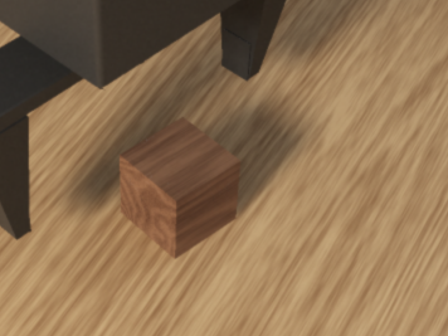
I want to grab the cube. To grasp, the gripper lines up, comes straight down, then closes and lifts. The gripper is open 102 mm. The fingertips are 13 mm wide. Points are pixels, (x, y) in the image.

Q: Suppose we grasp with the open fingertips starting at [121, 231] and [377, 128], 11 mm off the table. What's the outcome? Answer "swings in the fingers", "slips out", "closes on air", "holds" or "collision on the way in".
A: holds
